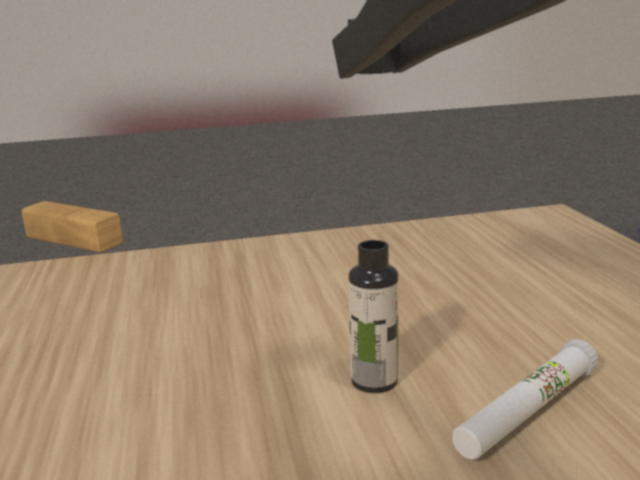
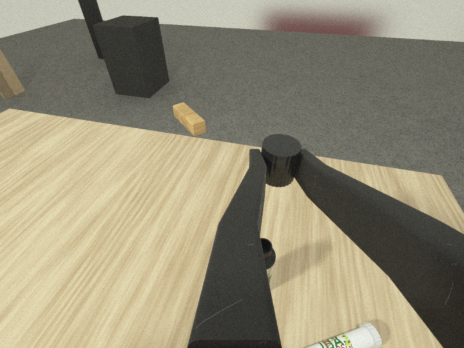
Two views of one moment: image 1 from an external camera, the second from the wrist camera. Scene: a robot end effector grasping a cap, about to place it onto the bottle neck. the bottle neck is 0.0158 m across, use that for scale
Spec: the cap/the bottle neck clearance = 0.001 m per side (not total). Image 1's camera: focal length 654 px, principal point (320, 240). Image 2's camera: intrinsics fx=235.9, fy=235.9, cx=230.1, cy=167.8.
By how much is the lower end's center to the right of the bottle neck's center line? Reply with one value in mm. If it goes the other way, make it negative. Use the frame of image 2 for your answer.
0.2
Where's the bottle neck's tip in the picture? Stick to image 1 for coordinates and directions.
(373, 244)
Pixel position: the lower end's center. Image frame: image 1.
(372, 71)
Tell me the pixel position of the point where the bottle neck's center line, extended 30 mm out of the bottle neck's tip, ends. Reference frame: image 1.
(372, 188)
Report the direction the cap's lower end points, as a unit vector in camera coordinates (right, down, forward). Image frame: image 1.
[0.04, 0.94, 0.35]
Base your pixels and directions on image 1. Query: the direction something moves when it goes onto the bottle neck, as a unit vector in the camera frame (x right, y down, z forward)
[0.04, 0.93, 0.35]
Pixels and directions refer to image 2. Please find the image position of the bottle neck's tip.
(263, 245)
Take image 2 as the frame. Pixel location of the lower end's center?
(276, 174)
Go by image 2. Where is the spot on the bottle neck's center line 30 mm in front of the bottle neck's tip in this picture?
(266, 225)
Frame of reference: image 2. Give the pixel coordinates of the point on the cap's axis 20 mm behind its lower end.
(280, 149)
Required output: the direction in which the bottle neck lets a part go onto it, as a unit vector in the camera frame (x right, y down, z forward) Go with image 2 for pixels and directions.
[0.00, 0.74, 0.67]
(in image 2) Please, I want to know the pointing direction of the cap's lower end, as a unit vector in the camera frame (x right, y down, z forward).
[0.00, 0.74, 0.67]
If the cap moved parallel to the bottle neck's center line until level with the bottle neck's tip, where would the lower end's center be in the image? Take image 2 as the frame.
(263, 246)
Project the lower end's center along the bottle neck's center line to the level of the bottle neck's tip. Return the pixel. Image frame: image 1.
(373, 245)
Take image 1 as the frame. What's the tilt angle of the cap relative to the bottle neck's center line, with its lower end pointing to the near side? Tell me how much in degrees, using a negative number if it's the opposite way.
0
